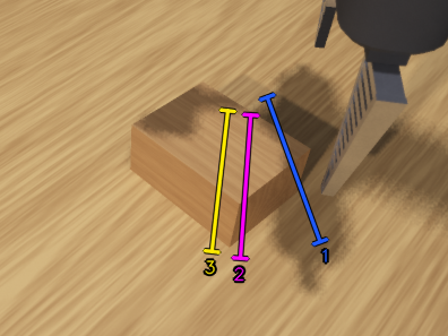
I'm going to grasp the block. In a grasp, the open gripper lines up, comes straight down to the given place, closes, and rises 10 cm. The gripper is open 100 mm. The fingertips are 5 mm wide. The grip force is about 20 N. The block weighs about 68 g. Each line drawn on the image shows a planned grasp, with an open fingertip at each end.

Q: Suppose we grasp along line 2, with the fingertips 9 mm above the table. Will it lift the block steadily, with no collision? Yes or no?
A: No
